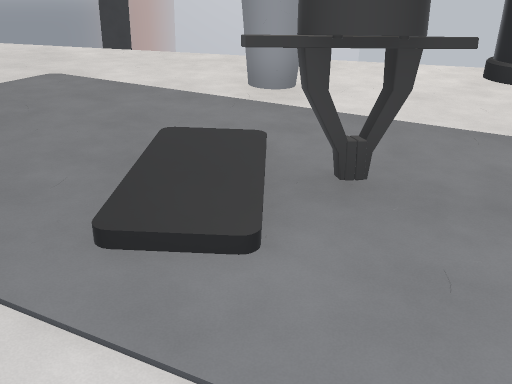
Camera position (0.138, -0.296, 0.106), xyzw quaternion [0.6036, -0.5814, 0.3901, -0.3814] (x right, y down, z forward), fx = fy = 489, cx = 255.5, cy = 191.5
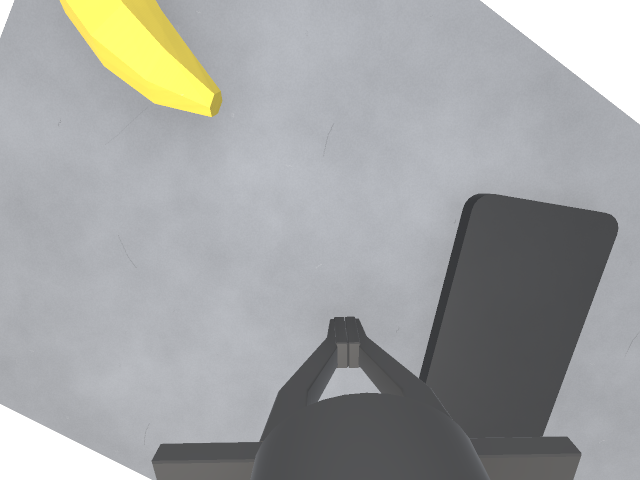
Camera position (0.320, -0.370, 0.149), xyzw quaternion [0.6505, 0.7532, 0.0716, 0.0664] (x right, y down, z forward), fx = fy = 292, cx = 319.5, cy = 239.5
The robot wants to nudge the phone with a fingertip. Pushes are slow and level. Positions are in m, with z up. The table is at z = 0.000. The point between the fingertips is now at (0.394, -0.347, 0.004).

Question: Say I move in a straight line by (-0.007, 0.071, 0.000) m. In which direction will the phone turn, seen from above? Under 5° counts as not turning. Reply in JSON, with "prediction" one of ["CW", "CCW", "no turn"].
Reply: {"prediction": "no turn"}

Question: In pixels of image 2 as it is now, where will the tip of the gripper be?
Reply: (476, 334)
